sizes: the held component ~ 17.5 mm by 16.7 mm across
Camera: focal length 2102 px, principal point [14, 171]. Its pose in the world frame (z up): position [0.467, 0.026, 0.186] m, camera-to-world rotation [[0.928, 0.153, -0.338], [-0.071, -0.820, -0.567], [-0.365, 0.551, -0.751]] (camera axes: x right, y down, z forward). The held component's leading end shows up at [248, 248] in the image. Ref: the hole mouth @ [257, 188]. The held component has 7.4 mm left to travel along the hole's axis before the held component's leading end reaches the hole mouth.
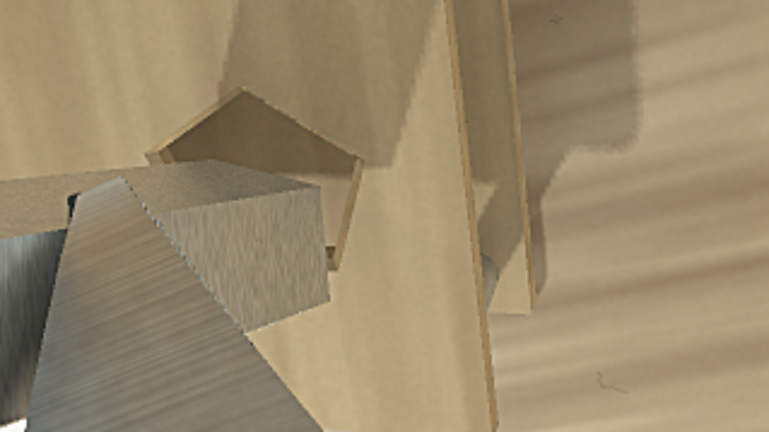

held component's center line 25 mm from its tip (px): [166, 269]
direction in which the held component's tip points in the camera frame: [0.38, -0.03, 0.92]
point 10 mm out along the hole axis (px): [227, 248]
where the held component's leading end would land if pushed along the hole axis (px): [270, 204]

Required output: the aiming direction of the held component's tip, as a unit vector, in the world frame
[0.04, -0.52, -0.85]

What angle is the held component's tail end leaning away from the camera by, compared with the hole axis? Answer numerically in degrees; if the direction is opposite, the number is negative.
-29

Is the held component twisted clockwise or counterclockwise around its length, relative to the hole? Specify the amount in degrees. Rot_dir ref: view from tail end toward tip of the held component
24° counterclockwise

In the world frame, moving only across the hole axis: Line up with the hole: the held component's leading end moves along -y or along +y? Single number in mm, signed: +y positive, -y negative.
2

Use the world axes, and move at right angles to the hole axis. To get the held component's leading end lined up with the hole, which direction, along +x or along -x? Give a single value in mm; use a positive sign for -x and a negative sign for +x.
1

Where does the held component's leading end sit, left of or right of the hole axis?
right

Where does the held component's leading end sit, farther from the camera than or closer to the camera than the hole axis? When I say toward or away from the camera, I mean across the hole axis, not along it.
farther

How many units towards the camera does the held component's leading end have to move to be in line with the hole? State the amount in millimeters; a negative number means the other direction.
1
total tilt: 32°
